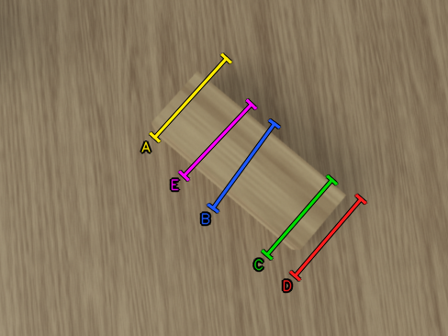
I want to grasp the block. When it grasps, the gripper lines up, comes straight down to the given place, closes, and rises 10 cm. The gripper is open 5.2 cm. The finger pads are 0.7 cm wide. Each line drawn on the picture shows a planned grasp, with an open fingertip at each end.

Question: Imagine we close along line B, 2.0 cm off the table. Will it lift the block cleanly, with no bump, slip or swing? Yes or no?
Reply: Yes
